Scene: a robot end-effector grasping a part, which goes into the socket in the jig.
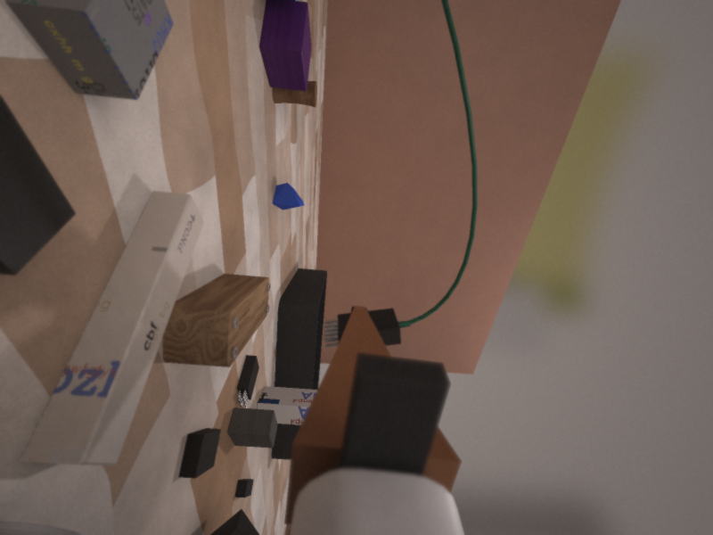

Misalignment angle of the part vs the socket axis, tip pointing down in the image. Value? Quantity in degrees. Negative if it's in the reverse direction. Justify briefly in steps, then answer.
Tip at (324, 333)
30 mm back along its center line: (389, 325)
If it were straight, that would be at (389, 338)
The difference has a component of 12.6 px up in the image
At about 2.2 px/mm, that's 12.6 / 2.2 = 5.7 mm
Its tail end leans asin(5.7 / 30) = 11° that way, so its tip points down in the image
Final answer: +11
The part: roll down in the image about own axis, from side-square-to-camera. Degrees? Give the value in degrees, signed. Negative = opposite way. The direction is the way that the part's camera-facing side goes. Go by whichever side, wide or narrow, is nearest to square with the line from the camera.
+32
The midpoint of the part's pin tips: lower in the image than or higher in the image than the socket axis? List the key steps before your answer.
Tip at (324, 333), socket at (244, 317)
Gap along the axis ≈ 37.2 mm
Pushed straight in, it lands at (243, 327)
Its miss has a component of 9.6 px down in the image
Scale that way ≈ 2.23 px/mm
Offset = 9.6 / 2.23 = 4.3 mm
Final answer: lower
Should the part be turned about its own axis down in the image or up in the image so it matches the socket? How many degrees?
up, 11°
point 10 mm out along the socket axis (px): (266, 319)
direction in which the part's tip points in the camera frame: [-0.99, 0.11, -0.02]
